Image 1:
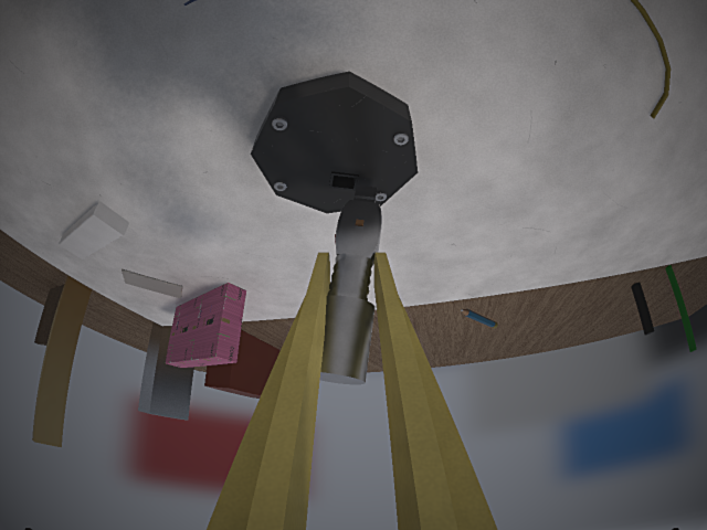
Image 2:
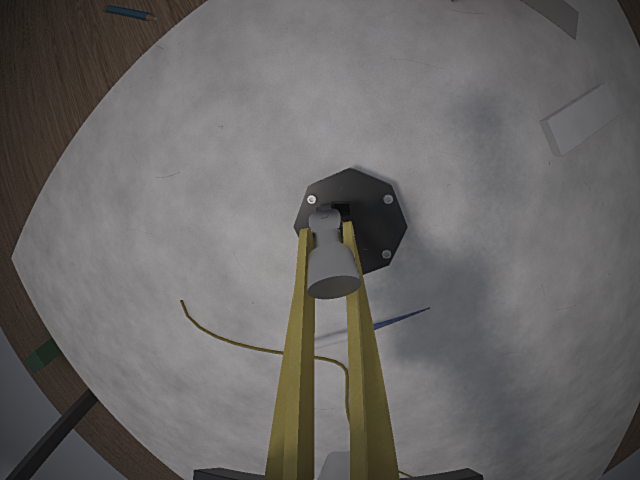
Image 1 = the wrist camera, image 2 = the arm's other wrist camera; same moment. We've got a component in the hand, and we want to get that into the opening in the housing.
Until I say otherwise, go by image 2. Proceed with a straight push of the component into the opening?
No. Tilt the component's back end 9° left and 7° up in the image, pivoting on its tip. Roll it 9° clockwise, as seen from its back end. Shift the component 11.3 mm right. Then guide it straight in.

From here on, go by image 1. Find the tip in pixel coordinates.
(366, 191)

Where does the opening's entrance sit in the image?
(343, 182)

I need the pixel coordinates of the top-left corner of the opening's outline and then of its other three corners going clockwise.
(333, 175), (356, 177), (353, 189), (331, 186)

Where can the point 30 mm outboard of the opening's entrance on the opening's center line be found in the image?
(342, 232)

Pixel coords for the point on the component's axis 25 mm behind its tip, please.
(360, 227)

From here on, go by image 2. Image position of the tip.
(324, 210)

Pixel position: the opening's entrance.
(341, 209)

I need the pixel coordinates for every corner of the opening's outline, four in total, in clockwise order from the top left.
(333, 203), (349, 203), (349, 215), (333, 215)

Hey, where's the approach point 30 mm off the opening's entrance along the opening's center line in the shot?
(338, 219)

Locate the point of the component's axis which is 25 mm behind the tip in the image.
(325, 224)

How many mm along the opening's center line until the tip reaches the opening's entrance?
4.3 mm

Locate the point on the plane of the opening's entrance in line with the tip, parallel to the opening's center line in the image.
(324, 209)

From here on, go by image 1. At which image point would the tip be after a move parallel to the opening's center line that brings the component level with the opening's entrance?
(366, 185)
